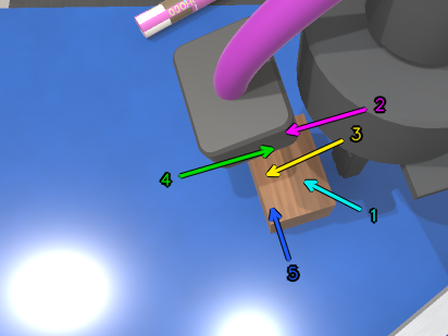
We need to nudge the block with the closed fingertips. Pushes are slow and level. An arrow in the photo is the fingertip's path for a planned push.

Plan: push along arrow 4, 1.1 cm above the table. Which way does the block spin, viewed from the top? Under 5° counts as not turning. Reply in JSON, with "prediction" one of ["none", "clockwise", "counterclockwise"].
{"prediction": "clockwise"}
